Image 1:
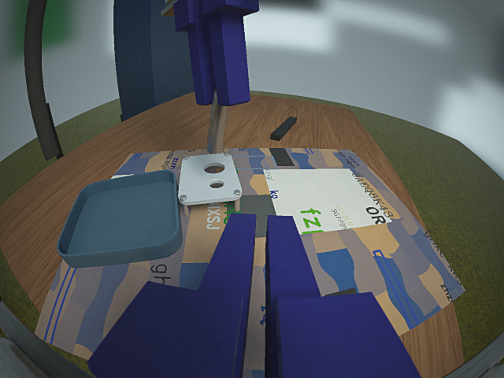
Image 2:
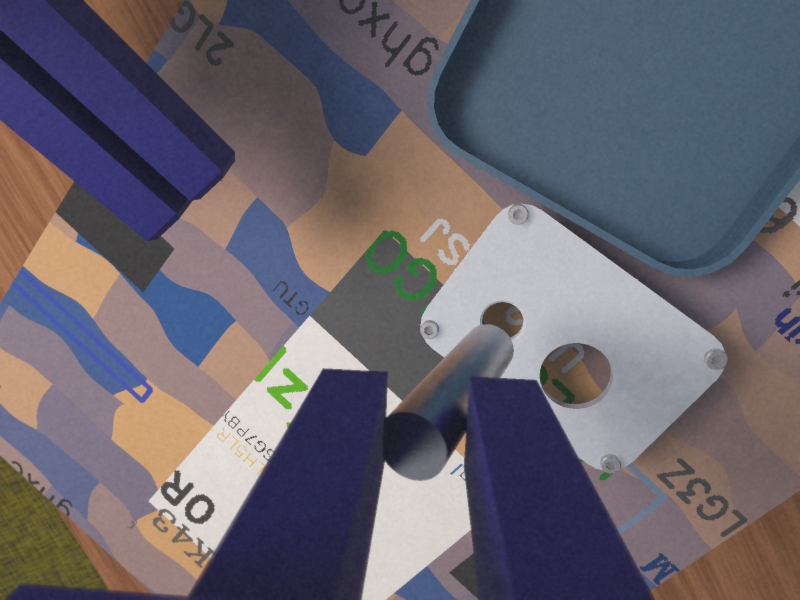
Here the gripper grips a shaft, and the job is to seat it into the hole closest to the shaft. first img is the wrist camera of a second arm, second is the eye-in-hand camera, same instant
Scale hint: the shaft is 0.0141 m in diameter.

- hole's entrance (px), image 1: [216, 183]
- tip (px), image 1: [213, 149]
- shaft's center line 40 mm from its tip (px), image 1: [220, 107]
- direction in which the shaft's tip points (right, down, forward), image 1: [-0.23, 0.72, 0.66]
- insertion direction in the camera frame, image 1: [-0.04, 0.81, 0.58]
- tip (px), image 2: [488, 348]
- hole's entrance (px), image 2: [502, 322]
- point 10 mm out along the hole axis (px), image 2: [502, 330]
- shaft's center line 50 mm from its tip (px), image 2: [422, 432]
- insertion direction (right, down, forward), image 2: [0.19, -0.23, 0.95]
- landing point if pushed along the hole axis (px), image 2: [492, 312]
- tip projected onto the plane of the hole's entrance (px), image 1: [216, 186]
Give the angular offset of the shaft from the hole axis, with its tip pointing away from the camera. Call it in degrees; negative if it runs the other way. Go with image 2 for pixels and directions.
-2
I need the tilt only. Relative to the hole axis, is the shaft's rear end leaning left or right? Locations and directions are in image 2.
left
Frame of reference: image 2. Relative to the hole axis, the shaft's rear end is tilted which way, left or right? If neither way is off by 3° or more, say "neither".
left
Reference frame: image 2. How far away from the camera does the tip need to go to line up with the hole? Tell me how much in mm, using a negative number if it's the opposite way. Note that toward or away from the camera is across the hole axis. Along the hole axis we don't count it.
3.5
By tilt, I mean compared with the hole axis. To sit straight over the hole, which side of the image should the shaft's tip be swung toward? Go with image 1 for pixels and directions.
Right
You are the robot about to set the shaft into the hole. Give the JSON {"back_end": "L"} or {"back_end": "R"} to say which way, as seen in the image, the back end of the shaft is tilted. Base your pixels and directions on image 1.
{"back_end": "R"}
